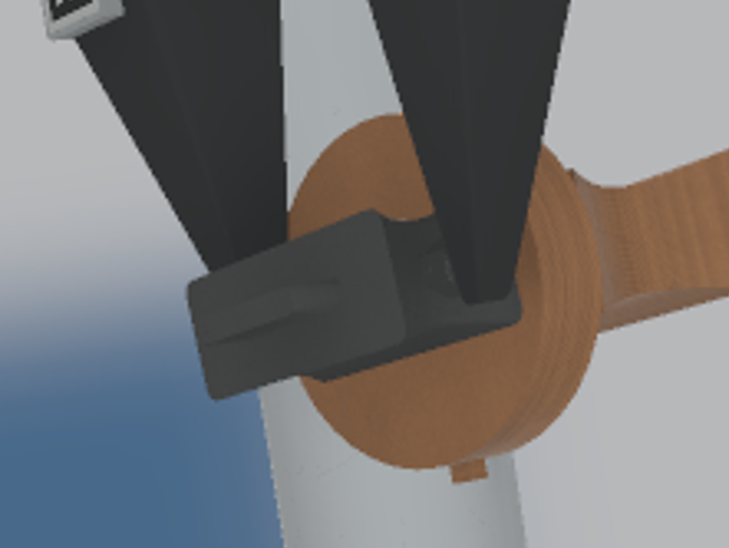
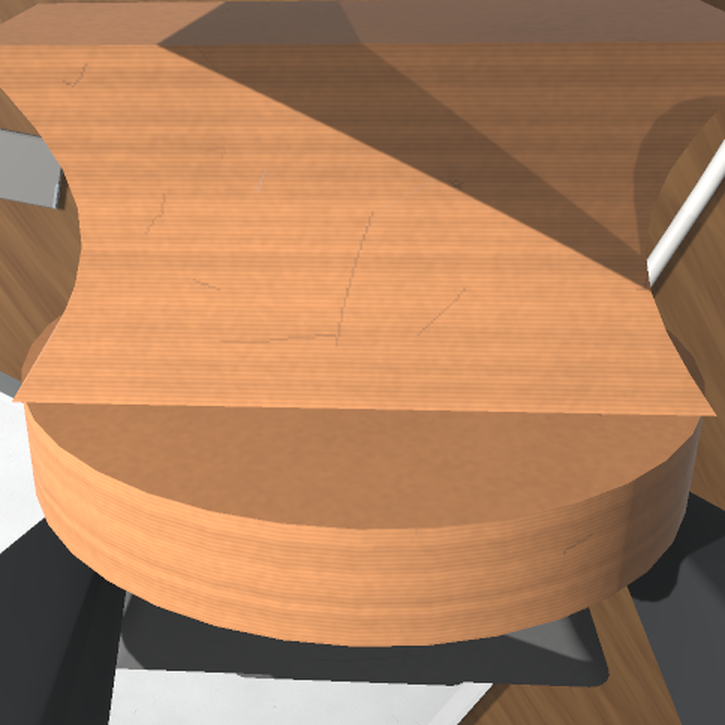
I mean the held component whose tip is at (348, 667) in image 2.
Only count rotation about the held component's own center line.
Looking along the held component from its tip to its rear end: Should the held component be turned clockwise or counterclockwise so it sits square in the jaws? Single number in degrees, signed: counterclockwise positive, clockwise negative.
-5
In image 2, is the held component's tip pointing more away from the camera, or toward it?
away
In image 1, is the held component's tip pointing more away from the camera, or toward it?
toward
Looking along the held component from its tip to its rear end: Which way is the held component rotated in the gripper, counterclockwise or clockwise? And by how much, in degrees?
counterclockwise, 5°
